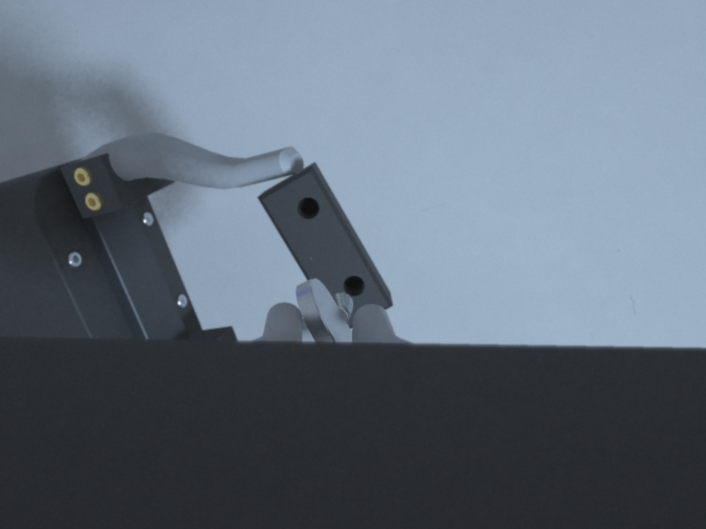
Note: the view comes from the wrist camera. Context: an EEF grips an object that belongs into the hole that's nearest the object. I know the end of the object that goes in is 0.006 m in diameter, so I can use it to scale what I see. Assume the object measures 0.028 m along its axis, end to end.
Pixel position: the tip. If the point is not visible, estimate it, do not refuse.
[341, 303]
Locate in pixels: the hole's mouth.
[354, 286]
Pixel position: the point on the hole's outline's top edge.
[354, 275]
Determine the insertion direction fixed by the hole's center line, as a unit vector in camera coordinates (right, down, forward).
[0.00, -0.23, 0.97]
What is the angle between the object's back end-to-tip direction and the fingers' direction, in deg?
9
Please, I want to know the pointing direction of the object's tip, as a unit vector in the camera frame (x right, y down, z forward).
[0.09, -0.22, 0.97]
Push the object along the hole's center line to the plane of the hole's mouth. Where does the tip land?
[343, 273]
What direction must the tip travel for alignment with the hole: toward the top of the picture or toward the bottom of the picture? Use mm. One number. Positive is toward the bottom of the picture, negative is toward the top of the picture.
3.7
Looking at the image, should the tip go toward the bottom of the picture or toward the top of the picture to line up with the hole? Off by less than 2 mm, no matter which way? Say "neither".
Down
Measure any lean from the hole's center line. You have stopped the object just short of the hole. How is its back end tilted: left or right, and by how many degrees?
Left, 5°
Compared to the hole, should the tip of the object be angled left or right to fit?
Left.
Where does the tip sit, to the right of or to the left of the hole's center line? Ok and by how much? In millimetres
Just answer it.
3.2 mm left
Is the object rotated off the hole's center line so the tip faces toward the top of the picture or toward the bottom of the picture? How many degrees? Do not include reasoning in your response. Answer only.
0°
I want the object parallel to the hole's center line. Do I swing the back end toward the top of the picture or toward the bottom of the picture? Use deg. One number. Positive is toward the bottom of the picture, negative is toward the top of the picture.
0
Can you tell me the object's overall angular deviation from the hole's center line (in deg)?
5
